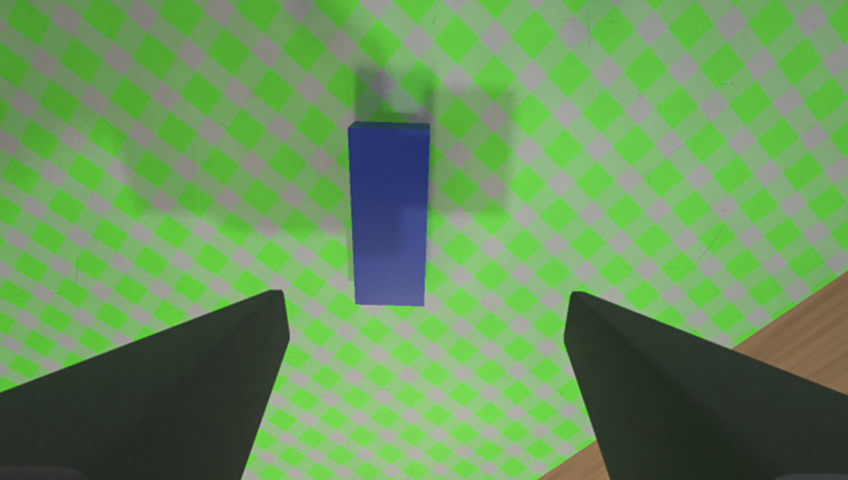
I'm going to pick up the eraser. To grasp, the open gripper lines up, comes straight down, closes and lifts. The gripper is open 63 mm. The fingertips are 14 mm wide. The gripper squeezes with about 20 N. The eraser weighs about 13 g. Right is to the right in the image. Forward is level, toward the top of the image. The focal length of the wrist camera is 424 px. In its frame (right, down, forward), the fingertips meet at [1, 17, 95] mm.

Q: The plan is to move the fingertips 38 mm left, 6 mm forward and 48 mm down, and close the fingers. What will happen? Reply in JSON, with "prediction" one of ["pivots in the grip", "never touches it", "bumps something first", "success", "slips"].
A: {"prediction": "bumps something first"}

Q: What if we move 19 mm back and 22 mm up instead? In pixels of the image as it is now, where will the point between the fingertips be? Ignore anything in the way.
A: [425, 460]

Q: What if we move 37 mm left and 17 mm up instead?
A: [230, 365]

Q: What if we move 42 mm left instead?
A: [241, 314]

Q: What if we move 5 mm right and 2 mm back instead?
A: [447, 323]
